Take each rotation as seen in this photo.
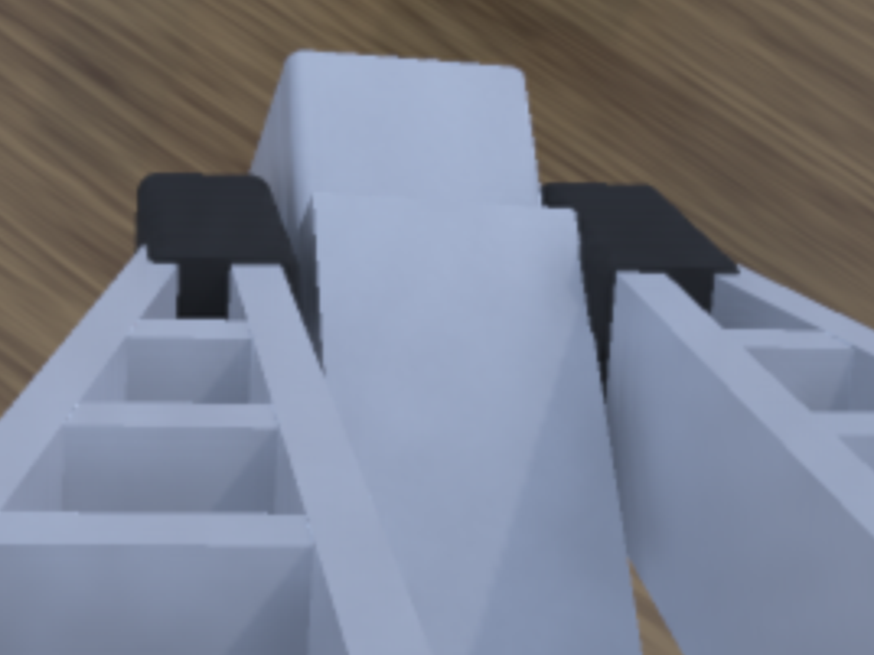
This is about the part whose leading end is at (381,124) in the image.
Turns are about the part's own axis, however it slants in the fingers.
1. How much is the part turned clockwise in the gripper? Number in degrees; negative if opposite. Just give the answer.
5
